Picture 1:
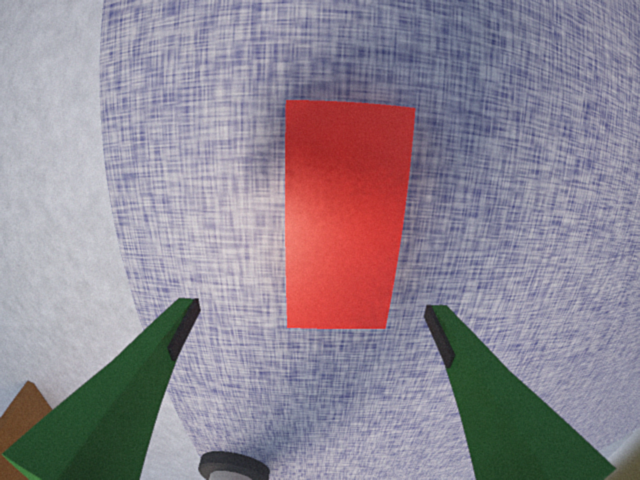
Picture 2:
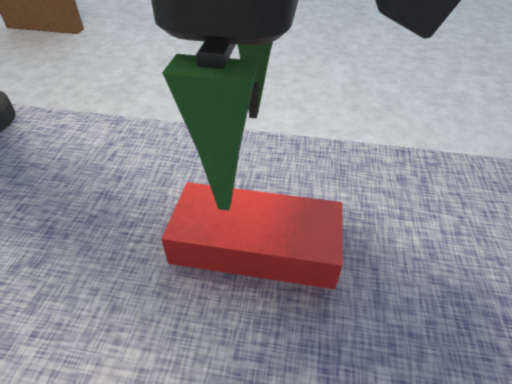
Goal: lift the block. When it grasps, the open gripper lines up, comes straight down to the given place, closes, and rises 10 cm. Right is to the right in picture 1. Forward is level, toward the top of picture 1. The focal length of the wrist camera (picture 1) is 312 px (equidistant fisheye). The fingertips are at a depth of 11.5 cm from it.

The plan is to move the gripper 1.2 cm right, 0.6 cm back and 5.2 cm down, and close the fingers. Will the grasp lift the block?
Yes.

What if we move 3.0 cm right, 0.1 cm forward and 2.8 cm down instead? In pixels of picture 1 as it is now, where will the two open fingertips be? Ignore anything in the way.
[282, 267] and [464, 270]

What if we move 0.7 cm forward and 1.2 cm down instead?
[206, 273] and [419, 279]

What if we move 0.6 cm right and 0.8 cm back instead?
[217, 320] and [434, 325]

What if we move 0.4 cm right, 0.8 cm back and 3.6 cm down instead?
[234, 275] and [410, 280]

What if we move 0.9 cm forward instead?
[195, 284] and [428, 290]

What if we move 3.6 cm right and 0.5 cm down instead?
[290, 300] and [494, 298]

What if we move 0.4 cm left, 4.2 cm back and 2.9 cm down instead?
[225, 336] and [388, 341]

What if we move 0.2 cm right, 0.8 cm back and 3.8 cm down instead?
[229, 273] and [403, 277]
